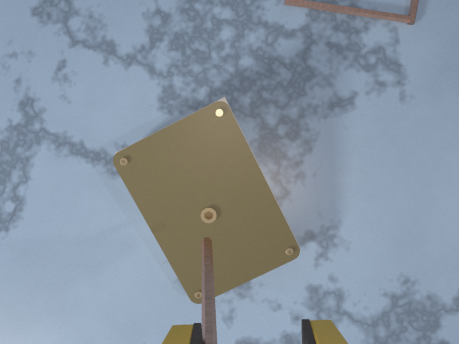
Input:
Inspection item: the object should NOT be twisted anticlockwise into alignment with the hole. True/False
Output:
False
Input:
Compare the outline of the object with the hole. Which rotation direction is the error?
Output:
Clockwise
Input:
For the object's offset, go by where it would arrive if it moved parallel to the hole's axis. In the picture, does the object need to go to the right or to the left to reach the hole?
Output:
It needs to go to the left.
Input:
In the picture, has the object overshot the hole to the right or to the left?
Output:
It has overshot to the right.
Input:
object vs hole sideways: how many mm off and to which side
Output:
1 mm, right
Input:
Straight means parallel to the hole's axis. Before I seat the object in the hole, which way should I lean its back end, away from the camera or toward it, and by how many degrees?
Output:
Toward the camera, by 7 degrees.
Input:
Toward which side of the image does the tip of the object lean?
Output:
Left
